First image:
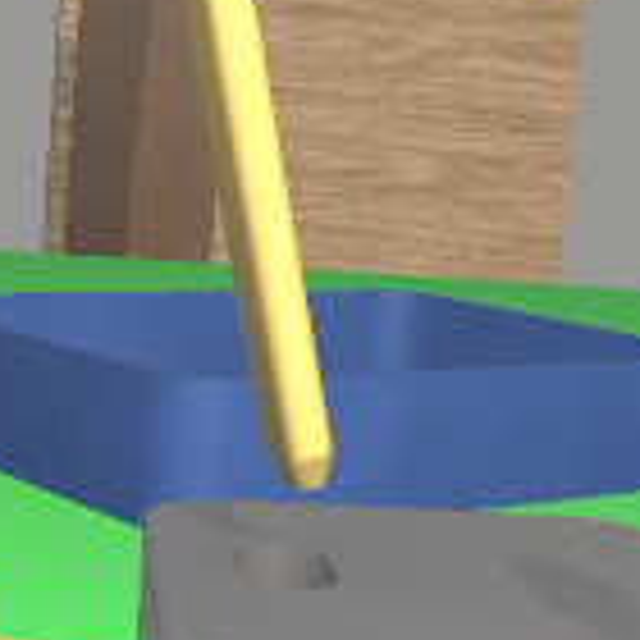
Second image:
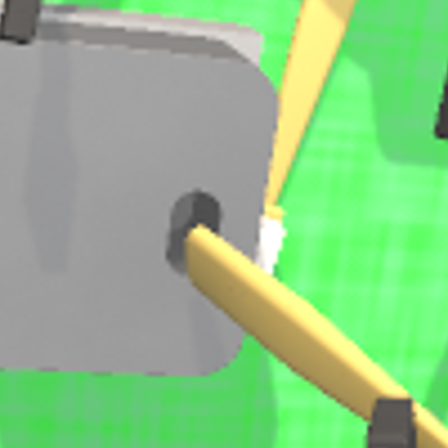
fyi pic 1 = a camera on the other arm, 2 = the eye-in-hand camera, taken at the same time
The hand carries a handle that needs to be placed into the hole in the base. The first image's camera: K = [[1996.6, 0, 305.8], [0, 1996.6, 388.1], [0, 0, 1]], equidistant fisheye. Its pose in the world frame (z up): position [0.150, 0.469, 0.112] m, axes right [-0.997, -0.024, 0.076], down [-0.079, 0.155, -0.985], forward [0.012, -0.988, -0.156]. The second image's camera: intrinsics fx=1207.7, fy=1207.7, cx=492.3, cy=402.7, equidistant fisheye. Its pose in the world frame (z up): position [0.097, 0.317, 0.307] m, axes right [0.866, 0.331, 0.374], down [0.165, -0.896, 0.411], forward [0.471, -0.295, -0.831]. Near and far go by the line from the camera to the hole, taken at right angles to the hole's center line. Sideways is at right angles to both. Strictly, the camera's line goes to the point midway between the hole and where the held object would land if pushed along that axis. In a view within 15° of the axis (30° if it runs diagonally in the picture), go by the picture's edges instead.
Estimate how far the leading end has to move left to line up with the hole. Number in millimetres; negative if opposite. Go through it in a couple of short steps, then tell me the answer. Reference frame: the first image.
Leading end at (303, 482), hole at (284, 566)
Gap along the axis ≈ 9.4 mm
Pushed straight in, it lands at (297, 564)
Its miss has a component of 12.2 px right
Scale that way ≈ 9.0 px/mm
Offset = 12.2 / 9.0 = 1.4 mm
Final answer: +1.4
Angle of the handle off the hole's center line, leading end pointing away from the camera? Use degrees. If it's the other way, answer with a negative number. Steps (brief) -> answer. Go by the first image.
If it were straight, the handle would be seen about 78° from end-on
It's seen about 77° from end-on
Its back end leans 78 - 77 = 1° toward the camera, so its leading end points away from the camera
Final answer: +1
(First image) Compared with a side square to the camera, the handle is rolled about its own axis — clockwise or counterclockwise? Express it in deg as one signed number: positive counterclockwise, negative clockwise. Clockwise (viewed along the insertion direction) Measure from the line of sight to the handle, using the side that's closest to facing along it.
+15
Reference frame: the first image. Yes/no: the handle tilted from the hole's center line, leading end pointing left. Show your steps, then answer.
Leading end at (303, 482)
50 mm back along its center line: (224, 33)
If it were straight, that would be at (338, 27)
The difference has a component of 113.8 px left
At about 9.31 px/mm, that's 113.8 / 9.31 = 12.2 mm
Its back end leans asin(12.2 / 50) = 14° that way, so its leading end points right
Final answer: No
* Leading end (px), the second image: (192, 251)
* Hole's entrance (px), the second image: (193, 234)
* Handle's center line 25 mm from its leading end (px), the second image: (243, 292)
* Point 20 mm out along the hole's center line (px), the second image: (208, 262)
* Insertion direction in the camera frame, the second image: [-0.37, -0.41, 0.83]
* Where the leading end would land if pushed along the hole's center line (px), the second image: (186, 238)
